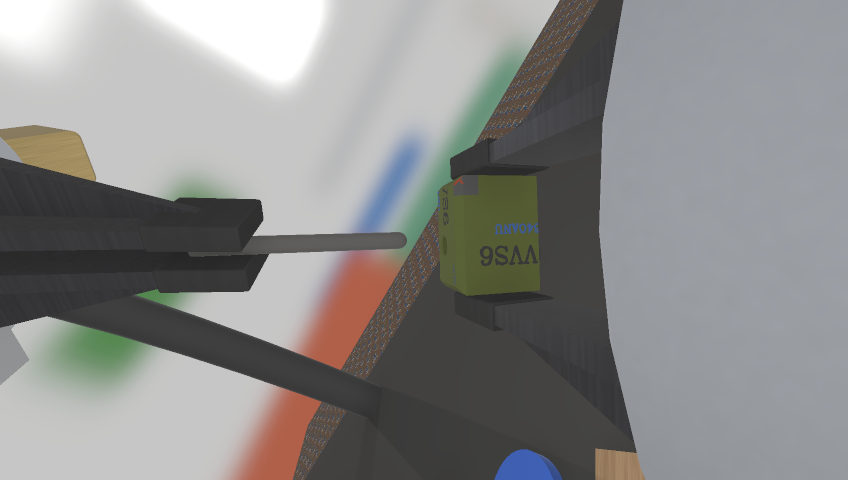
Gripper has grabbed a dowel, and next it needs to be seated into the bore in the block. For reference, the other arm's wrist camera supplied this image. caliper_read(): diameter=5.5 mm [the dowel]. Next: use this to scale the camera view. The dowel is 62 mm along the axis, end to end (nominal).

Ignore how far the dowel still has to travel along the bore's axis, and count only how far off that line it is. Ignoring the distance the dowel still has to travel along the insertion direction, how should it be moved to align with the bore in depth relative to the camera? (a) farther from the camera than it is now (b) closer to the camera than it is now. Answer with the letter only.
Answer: a
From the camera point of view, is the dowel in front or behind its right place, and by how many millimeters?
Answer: In front, 2.6 mm
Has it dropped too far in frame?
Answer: No
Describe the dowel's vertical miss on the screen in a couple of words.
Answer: Too far up
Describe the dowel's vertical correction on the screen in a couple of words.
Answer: Move it down
